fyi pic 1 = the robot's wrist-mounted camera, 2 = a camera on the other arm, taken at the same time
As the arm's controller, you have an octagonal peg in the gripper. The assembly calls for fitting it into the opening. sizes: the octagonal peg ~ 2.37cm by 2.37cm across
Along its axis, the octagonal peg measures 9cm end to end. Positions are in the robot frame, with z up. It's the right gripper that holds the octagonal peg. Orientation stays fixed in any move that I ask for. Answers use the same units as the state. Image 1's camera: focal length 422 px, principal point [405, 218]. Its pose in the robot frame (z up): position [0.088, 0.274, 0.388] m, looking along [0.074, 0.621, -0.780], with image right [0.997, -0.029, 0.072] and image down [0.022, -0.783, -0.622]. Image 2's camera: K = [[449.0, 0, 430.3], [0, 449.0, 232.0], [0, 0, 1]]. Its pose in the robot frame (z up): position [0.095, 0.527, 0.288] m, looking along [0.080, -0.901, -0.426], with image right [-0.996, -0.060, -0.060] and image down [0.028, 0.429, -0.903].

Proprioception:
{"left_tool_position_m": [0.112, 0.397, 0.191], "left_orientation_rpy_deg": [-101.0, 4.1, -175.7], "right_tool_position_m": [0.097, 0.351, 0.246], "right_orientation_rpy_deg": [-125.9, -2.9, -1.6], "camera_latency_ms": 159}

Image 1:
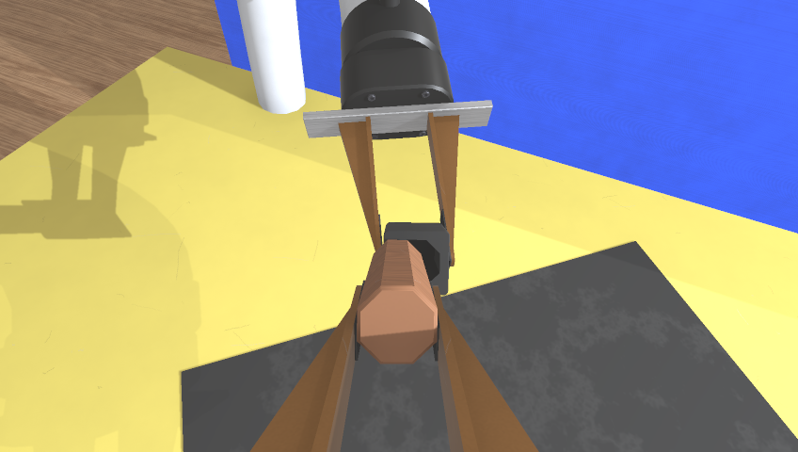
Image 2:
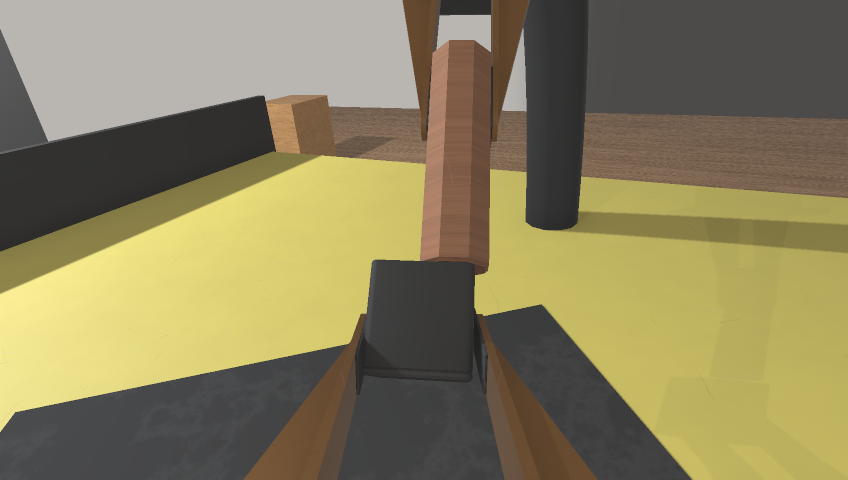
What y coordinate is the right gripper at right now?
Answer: 0.351 m
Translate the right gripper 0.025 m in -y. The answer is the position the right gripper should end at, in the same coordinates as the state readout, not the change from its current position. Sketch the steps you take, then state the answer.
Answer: Now at [0.097, 0.351, 0.246]
Move by [0.000, -0.025, 0.000]
x: 0.097 + 0.000 = 0.097
y: 0.351 - 0.025 = 0.326
z: 0.246 + 0.000 = 0.246
Final answer: [0.097, 0.326, 0.246]
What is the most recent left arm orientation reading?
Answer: [-101.0, 4.1, -175.7]
